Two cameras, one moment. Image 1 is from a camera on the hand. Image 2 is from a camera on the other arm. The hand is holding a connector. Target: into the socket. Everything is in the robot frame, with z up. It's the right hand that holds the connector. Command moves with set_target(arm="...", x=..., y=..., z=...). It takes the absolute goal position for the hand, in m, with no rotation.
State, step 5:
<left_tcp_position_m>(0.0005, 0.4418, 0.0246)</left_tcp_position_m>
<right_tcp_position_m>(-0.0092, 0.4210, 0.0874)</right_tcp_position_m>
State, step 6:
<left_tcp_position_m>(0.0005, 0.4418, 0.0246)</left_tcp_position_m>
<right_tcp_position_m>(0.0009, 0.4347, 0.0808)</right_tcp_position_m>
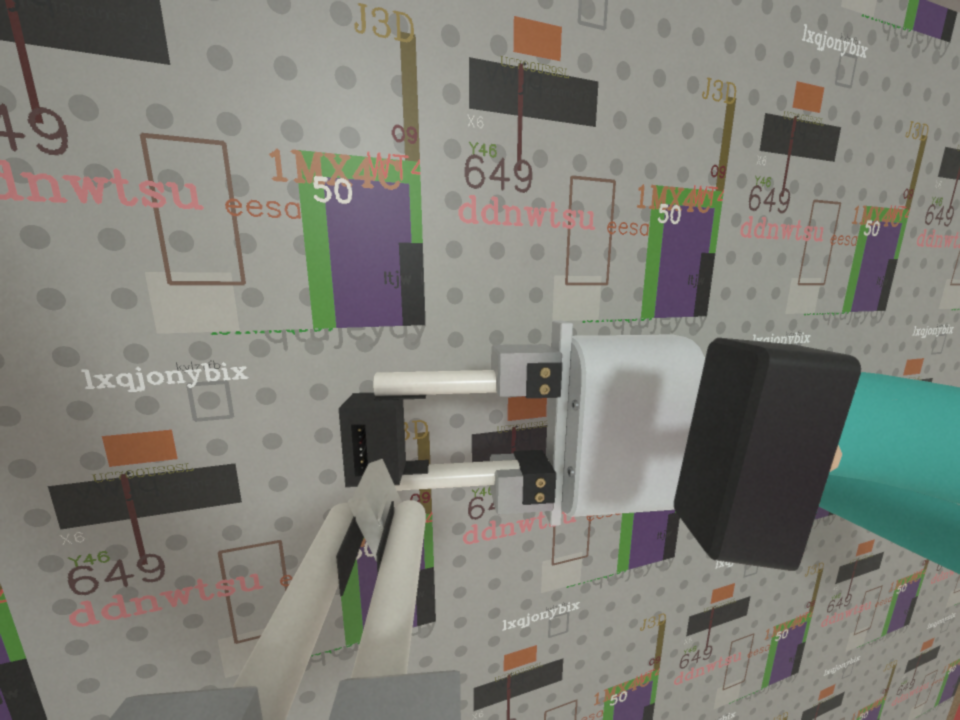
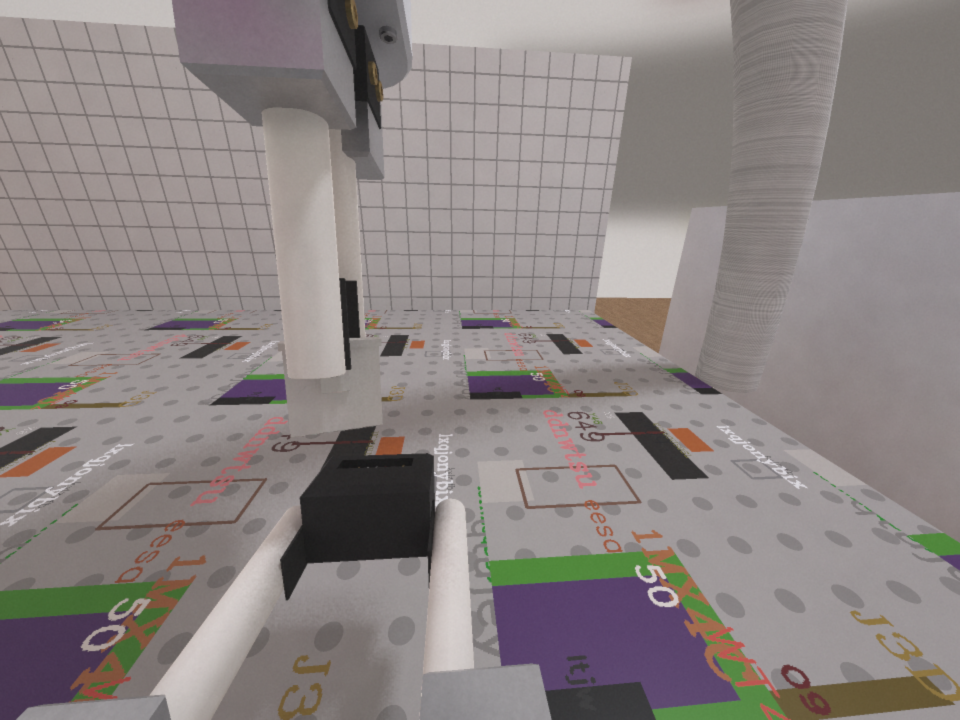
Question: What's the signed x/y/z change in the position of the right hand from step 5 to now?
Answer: (0.0101, 0.0137, -0.0066)

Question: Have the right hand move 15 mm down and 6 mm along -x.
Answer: set_target(arm="right", x=-0.0051, y=0.4347, z=0.0658)
